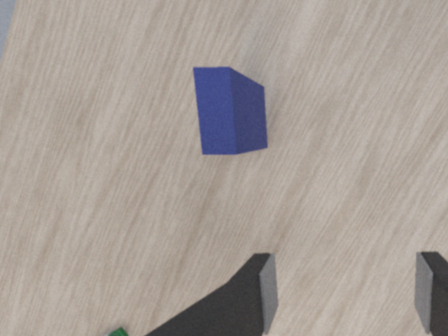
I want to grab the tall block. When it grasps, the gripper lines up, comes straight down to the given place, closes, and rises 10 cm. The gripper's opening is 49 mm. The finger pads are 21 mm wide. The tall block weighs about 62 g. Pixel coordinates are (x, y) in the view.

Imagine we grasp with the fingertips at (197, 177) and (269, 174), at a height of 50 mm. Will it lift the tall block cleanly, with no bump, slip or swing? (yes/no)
no
